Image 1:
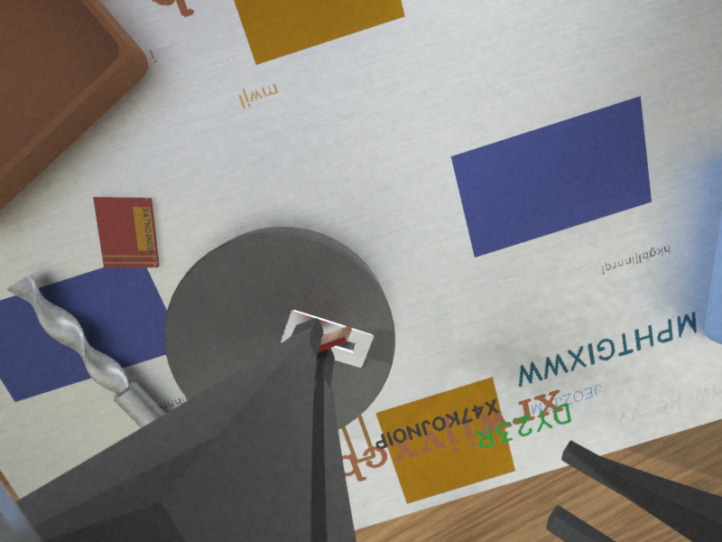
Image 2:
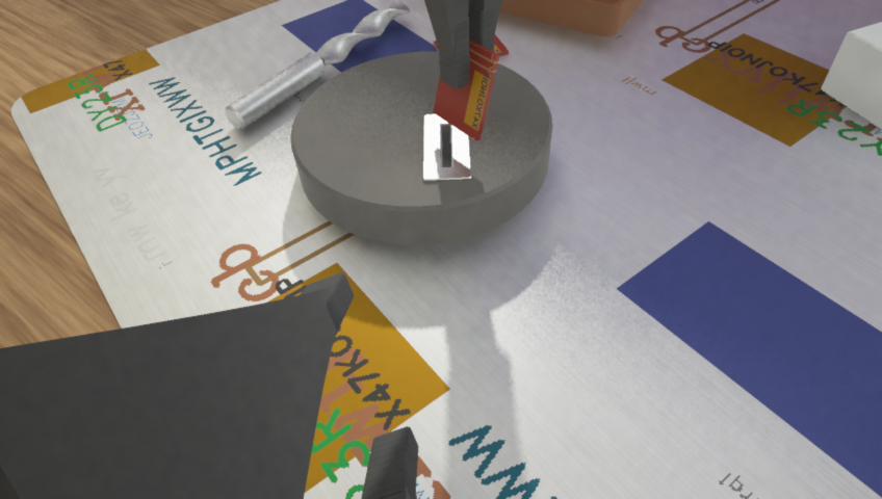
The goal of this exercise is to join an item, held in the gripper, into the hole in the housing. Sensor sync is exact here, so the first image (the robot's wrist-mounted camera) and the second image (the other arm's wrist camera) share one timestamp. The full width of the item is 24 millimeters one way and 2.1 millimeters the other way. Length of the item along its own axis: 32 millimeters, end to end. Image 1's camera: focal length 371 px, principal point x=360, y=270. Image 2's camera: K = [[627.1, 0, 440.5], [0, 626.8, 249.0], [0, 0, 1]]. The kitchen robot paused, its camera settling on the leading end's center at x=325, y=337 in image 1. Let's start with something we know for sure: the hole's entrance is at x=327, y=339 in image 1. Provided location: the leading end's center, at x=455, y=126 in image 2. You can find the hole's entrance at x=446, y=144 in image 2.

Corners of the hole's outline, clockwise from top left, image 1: x=301, y=328, x=355, y=344, x=352, y=351, x=299, y=335
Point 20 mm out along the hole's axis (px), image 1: x=326, y=360
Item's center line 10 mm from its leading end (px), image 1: x=322, y=340
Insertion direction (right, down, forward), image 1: [-0.06, -0.24, 0.97]
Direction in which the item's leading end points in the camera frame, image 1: [0.03, 0.02, 1.00]
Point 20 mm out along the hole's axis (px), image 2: x=444, y=99
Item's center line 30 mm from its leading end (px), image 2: x=472, y=47
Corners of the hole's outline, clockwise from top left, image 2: x=441, y=124, x=450, y=123, x=451, y=165, x=442, y=166
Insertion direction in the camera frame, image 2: [0.04, 0.67, 0.74]
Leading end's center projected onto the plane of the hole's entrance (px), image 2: x=456, y=140
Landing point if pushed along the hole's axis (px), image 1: x=325, y=331

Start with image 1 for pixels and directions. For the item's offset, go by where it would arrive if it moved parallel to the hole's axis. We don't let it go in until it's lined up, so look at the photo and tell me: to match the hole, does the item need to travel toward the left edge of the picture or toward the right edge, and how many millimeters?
Toward the right edge, 1.1 mm

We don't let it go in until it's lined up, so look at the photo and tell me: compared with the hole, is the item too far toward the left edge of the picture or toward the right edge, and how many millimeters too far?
Toward the left edge, 1.1 mm

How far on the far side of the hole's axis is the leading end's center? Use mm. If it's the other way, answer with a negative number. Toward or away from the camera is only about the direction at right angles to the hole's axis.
-4.2

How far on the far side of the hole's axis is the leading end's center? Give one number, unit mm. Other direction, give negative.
-4.2

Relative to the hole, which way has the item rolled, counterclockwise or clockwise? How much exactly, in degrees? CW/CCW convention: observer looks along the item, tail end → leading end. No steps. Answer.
Counterclockwise, 41 degrees

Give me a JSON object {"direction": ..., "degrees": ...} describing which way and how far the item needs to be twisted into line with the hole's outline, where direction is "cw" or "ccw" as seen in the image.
{"direction": "cw", "degrees": 41}

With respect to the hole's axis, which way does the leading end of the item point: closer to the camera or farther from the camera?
Farther

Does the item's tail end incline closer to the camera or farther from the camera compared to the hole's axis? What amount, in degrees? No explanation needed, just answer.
Closer, 15 degrees

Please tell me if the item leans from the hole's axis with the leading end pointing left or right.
Right

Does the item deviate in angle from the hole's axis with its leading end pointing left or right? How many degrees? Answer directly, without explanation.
Right, 6 degrees
